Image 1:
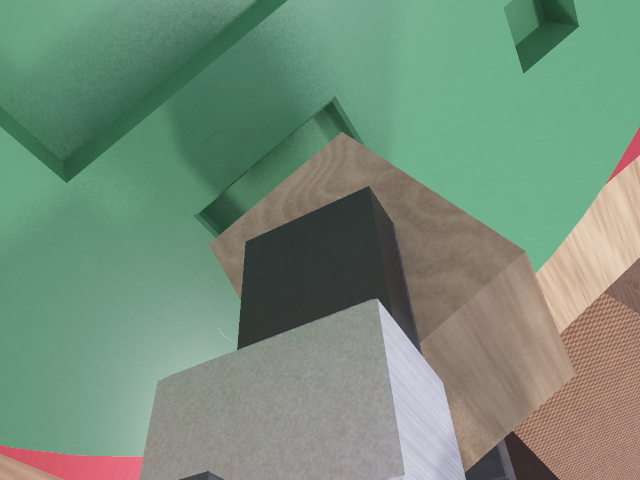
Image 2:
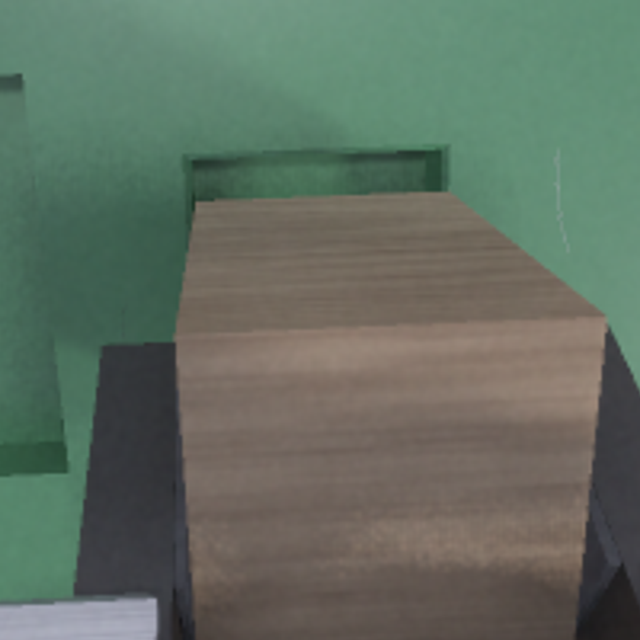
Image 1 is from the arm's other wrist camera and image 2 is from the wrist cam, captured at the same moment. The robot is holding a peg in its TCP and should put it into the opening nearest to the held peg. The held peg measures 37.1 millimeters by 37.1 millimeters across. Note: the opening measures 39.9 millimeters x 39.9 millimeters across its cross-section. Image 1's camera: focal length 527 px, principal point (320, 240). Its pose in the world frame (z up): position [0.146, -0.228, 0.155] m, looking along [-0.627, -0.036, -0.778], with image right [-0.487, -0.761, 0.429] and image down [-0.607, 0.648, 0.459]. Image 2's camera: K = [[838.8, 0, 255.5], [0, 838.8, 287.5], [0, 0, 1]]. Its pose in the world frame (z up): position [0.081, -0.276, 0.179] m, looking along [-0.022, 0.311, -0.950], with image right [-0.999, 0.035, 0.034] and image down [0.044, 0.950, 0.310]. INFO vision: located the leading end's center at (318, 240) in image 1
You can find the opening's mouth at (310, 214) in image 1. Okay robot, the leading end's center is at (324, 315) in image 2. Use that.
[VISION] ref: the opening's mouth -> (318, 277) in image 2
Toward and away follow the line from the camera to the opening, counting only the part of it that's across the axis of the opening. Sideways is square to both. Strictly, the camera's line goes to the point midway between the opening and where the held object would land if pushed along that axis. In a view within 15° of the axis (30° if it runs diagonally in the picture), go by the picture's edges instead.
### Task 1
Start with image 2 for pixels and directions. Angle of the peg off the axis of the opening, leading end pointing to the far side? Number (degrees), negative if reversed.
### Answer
0
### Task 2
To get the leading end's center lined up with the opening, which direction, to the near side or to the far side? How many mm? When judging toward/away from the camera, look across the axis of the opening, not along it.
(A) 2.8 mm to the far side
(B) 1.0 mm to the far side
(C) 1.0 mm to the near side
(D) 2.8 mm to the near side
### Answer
D
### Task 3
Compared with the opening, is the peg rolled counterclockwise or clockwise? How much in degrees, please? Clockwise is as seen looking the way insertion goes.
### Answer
0°
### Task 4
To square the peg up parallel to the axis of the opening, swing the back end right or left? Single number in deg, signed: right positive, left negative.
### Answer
0
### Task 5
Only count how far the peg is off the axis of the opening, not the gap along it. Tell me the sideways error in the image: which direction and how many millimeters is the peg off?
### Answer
Left, 1.0 mm
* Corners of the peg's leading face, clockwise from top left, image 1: (208, 244), (341, 131), (408, 237), (298, 331)
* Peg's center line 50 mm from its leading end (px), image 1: (450, 383)
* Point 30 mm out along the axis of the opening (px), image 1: (371, 276)
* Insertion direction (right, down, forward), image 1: [-0.43, -0.46, 0.78]
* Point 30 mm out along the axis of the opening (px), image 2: (342, 346)
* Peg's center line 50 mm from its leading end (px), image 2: (381, 492)
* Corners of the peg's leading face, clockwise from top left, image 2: (196, 201), (449, 191), (440, 419), (209, 430)
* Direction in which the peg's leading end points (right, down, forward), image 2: [-0.03, -0.31, 0.95]
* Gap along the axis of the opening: 10.0 mm
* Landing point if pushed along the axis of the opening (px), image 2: (317, 294)
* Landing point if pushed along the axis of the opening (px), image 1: (301, 222)
